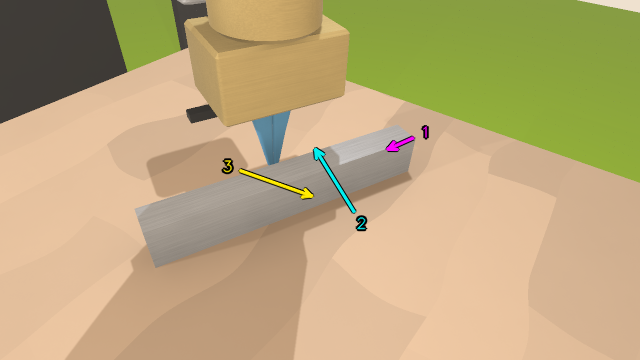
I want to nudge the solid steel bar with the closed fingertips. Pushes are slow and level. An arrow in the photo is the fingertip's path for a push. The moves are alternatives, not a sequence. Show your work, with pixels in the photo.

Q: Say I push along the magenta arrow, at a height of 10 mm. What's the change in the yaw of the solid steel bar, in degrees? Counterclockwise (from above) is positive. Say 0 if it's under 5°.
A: Center of mass: (292, 187)
Path: (412, 138) to (388, 149)
Looking along the push, its line passes 1 mm right of the center of mass.
That leaves almost no lever to turn it.
Answer: 0

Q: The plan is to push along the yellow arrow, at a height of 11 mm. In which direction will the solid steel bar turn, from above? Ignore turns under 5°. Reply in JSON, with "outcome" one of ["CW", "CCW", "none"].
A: Center of mass: (292, 187)
Path: (240, 170) to (311, 195)
Looking along the push, its line passes 2 mm left of the center of mass.
That leaves almost no lever to turn it.
Answer: {"outcome": "none"}
